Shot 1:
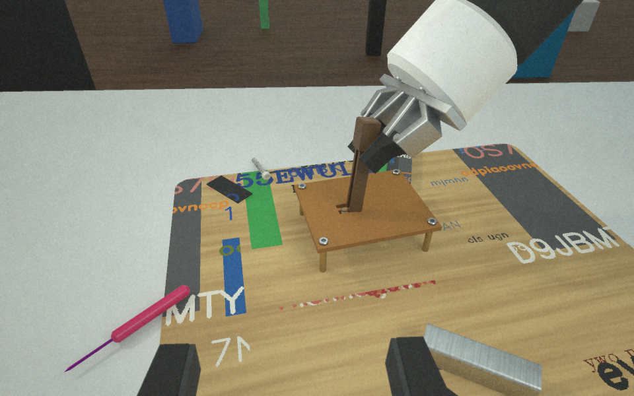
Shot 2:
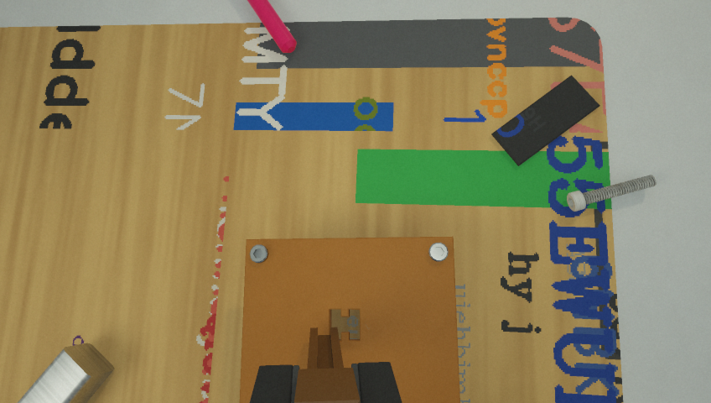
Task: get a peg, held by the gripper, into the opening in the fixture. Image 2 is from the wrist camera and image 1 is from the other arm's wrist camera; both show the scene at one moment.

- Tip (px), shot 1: (353, 209)
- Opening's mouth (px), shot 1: (344, 208)
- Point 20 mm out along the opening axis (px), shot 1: (345, 187)
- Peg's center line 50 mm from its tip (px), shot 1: (364, 145)
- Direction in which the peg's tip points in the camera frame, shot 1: [-0.11, 0.89, 0.44]
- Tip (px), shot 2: (323, 340)
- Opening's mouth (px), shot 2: (344, 324)
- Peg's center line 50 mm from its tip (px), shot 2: (326, 399)
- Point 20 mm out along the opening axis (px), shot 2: (336, 330)
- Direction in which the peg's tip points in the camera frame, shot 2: [-0.08, 0.03, 1.00]
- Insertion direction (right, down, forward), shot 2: [0.10, 0.18, 0.98]
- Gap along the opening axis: 3.5 mm
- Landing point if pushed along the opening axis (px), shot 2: (325, 339)
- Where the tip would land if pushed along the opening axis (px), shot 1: (353, 212)

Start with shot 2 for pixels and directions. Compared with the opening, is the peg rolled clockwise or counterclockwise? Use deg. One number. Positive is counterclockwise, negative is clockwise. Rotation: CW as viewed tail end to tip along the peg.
0

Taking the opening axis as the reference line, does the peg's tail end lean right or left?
Right

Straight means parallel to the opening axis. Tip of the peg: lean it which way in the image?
Right

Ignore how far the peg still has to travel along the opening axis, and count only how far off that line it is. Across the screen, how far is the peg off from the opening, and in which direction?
6.7 mm to the left

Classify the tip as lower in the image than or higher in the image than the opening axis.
Lower

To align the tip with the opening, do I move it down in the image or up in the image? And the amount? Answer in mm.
Up, 5.0 mm

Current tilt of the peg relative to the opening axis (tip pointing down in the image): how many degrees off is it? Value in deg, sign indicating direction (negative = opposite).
-9

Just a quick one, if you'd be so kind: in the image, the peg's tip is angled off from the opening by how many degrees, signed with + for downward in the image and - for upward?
-9°
